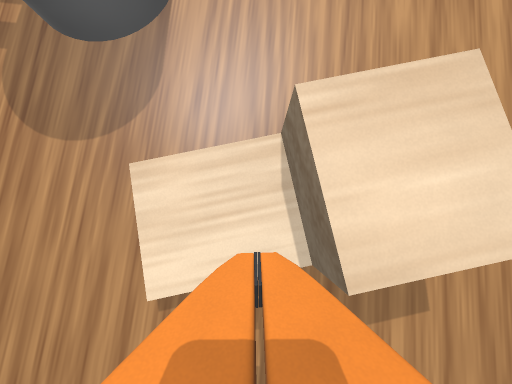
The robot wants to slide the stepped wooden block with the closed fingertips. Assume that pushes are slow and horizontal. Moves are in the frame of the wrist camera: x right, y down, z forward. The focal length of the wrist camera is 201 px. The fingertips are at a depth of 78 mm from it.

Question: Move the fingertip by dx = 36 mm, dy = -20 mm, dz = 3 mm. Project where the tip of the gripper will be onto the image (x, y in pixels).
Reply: (348, 211)

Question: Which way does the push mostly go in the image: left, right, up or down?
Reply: right

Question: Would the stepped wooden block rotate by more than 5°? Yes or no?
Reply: Yes

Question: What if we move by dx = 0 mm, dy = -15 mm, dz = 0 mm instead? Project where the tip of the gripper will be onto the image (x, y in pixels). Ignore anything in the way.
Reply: (257, 222)
